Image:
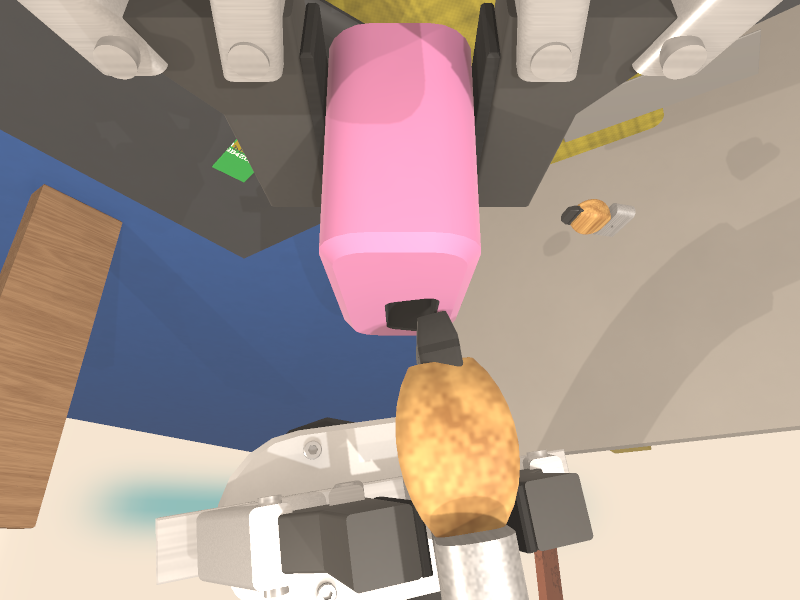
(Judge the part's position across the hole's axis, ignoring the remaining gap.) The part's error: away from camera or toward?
Away from the camera.
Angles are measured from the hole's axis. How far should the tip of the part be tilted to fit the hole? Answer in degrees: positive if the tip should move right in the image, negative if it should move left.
+9°
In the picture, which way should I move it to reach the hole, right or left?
left
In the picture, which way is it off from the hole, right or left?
right
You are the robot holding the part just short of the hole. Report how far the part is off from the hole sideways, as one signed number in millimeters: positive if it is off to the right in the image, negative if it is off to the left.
+3.3 mm
